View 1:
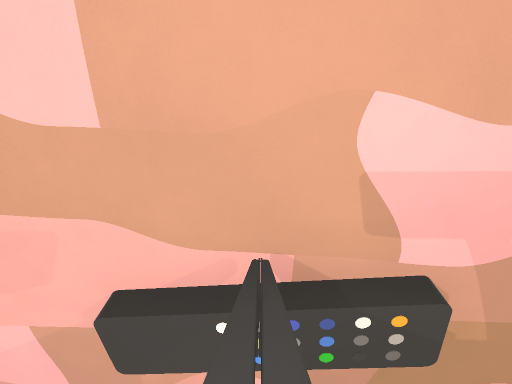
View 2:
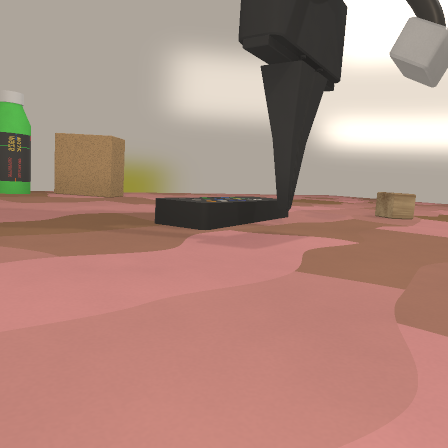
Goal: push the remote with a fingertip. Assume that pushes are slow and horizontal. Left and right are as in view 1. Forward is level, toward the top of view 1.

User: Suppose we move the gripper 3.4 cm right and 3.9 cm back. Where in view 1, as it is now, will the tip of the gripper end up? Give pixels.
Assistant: (329, 329)

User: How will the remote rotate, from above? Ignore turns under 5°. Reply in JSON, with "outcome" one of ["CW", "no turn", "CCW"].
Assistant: {"outcome": "CW"}

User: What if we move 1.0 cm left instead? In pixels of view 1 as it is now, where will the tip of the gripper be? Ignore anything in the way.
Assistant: (237, 265)
